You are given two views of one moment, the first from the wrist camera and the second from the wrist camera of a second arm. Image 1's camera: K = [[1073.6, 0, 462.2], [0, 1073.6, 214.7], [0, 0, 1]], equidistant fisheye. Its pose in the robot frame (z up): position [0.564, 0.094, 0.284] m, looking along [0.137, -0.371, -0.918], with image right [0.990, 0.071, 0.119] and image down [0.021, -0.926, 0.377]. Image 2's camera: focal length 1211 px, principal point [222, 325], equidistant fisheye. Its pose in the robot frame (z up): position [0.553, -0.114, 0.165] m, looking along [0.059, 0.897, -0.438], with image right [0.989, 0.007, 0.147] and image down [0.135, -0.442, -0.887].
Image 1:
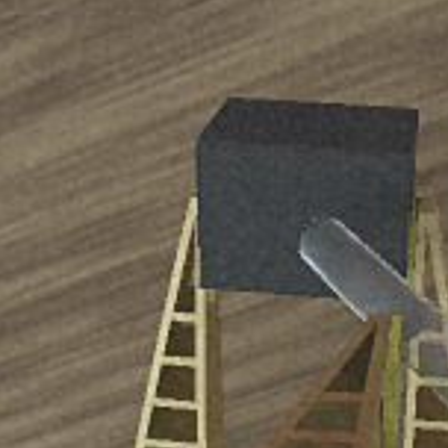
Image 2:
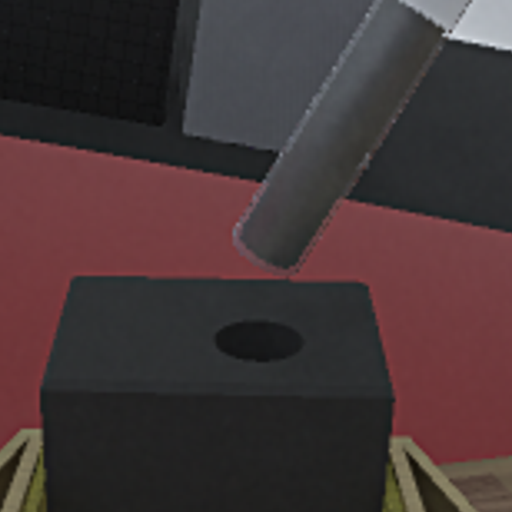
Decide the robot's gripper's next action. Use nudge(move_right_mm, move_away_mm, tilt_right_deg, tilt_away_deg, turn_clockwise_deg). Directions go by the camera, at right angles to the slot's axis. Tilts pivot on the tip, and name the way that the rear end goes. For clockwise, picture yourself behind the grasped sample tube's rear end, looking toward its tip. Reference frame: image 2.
nudge(0.0, -4.9, -28, -3, 0)
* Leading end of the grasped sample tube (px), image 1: [320, 239]
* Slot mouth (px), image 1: [325, 245]
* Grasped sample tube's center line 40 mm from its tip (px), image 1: [421, 335]
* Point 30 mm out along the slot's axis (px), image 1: [302, 320]
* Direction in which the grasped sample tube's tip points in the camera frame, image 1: [-0.47, -0.33, 0.82]
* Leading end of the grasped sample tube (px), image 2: [261, 257]
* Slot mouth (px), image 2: [258, 340]
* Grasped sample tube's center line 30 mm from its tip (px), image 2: [396, 43]
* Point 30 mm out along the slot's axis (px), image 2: [268, 94]
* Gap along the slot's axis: 9 mm
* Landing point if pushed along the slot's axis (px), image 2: [259, 322]
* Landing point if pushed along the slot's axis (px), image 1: [326, 220]

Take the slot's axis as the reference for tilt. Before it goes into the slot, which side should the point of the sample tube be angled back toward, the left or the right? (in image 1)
It should be angled back toward the right.

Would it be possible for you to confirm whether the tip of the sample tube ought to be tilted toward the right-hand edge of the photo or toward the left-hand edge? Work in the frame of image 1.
It ought to be tilted toward the right-hand edge.
